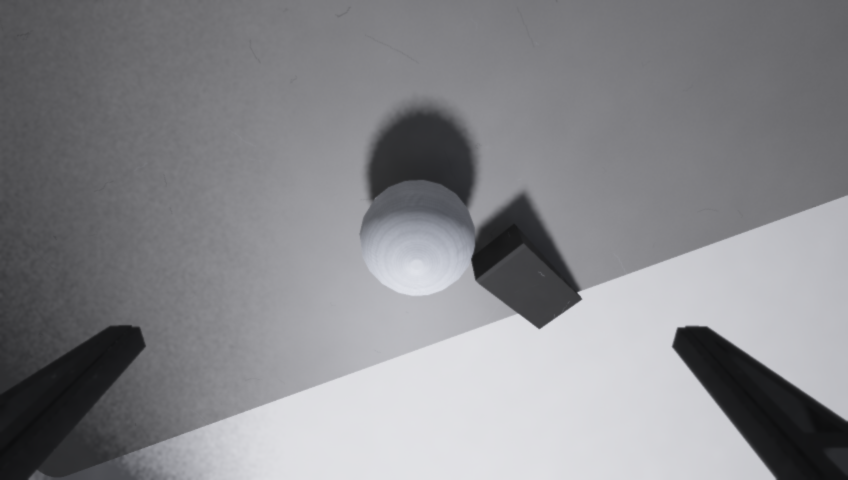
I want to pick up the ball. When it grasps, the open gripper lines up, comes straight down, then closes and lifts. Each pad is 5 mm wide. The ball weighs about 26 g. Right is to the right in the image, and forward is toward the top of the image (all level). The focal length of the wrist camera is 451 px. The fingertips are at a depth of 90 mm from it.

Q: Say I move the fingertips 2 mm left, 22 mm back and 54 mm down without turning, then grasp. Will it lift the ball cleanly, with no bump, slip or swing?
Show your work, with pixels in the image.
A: Open fingertips: (248, 290) and (570, 290)
Their height above the table: 51 mm
Way in: clear.
Between the pads: nothing. They close 8 mm short of it.
Answer: No

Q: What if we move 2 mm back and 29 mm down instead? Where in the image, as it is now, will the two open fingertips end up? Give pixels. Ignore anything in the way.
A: (209, 275) and (615, 275)

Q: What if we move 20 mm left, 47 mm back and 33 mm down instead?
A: (180, 394) and (521, 394)

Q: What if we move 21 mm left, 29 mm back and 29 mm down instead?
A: (155, 356) and (526, 357)

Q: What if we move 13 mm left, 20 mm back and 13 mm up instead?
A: (65, 462) and (617, 462)
